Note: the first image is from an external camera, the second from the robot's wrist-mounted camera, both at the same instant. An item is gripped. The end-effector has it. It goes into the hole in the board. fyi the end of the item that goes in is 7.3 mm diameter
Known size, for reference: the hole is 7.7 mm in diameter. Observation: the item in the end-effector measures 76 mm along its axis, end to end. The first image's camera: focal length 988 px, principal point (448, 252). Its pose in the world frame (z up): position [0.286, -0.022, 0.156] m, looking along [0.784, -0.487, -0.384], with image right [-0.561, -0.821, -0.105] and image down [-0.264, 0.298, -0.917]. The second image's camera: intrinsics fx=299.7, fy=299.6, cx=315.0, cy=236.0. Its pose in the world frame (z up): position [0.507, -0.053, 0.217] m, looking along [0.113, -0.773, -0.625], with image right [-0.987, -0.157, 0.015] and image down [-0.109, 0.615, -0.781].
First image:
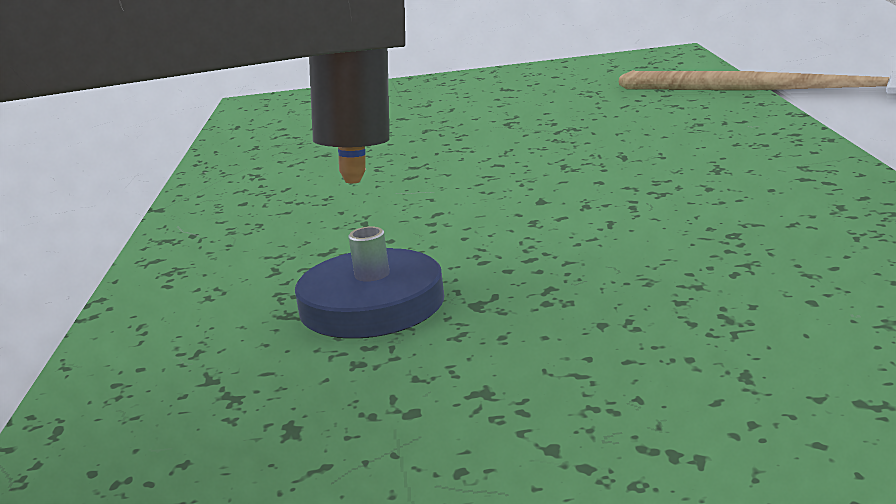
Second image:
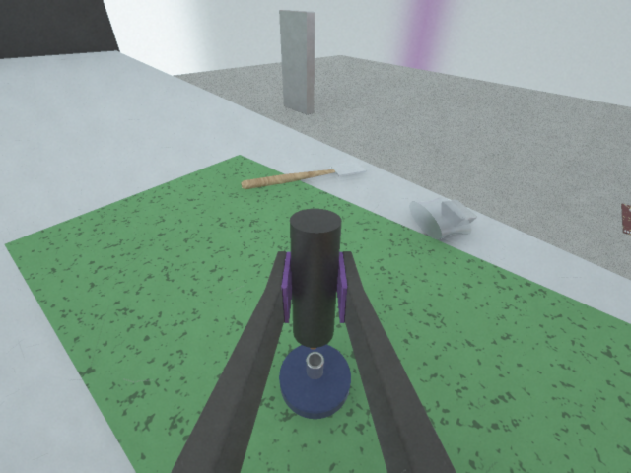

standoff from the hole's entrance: 15.2 mm
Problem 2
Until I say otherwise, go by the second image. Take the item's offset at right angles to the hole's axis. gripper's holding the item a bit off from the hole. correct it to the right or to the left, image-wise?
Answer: to the right
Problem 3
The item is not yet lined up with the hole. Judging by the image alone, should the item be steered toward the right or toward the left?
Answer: Toward the right
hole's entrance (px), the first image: (366, 232)
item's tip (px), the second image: (313, 346)
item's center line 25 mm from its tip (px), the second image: (313, 312)
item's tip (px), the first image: (352, 181)
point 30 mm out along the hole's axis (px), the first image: (350, 130)
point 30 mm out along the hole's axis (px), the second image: (316, 328)
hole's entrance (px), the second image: (315, 359)
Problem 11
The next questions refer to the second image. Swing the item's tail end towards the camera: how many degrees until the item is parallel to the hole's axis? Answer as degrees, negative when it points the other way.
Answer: 8
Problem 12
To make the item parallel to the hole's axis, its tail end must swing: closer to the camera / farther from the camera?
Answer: closer
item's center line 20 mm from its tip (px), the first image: (350, 109)
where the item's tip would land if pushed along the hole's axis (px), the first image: (360, 232)
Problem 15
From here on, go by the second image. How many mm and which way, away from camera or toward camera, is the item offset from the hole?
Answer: 1.0 mm toward the camera.
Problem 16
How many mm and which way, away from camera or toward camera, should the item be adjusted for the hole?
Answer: 1.0 mm away from the camera.
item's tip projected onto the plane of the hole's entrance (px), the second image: (312, 361)
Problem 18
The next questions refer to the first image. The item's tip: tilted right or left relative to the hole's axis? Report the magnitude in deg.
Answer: 6° left
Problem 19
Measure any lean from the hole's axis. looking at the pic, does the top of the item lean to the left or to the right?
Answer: right
